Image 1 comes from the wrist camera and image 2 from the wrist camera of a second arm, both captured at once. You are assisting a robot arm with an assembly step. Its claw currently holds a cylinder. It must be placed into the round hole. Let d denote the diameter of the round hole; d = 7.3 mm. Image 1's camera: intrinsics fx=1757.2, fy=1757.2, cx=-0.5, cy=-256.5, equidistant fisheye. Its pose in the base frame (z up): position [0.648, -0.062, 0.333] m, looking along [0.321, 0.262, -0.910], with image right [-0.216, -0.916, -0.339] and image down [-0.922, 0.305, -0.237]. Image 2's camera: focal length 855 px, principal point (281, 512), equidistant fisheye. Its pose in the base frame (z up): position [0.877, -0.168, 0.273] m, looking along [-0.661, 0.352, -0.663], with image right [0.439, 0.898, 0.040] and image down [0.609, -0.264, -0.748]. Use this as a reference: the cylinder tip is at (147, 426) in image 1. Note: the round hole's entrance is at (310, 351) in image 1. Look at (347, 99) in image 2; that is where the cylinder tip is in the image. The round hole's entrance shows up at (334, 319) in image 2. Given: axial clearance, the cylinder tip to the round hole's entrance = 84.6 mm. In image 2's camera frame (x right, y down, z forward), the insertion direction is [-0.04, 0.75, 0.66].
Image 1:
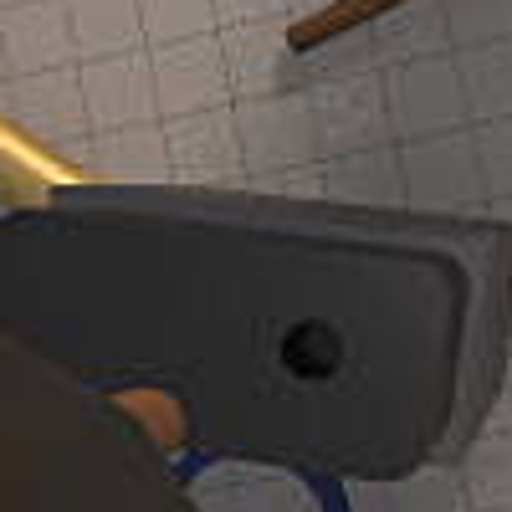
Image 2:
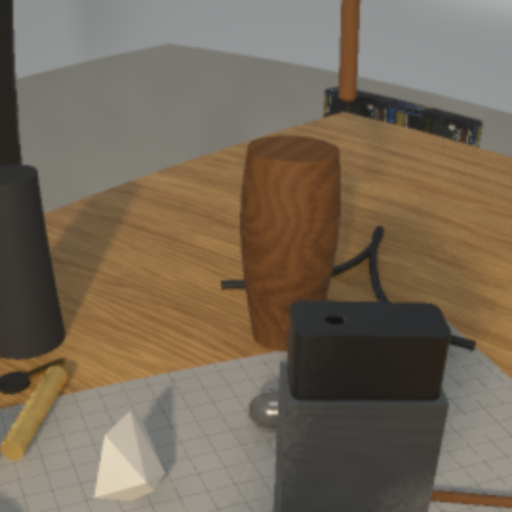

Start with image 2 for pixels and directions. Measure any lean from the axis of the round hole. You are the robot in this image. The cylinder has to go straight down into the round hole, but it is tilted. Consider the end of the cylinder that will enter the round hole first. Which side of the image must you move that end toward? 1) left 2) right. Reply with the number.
1
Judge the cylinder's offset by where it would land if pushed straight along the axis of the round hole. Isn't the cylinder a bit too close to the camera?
Yes
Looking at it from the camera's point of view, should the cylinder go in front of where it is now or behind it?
behind
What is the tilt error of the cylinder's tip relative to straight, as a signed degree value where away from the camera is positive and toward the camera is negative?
+3.1°
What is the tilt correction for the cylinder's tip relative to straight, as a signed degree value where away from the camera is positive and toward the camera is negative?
-3.1°
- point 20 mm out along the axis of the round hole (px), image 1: (279, 368)
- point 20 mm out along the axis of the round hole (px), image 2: (338, 271)
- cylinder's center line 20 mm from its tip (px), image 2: (349, 41)
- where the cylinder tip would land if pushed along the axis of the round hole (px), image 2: (329, 322)
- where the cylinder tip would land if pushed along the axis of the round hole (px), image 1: (331, 332)
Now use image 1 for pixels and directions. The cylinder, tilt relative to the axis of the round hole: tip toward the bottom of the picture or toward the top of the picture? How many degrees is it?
Hard to tell from this view: somewhere between 22.0° up and 10.0° down. A closer look or another angle would help.
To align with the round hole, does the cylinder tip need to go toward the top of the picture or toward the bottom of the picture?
down
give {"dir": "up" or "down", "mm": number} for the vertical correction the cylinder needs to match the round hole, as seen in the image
{"dir": "down", "mm": 2}
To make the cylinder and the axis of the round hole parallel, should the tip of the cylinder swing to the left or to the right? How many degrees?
Can't tell exactly from this view: probably between 7.0° left and 26.0° right. I'd look again from closer, or from another side.
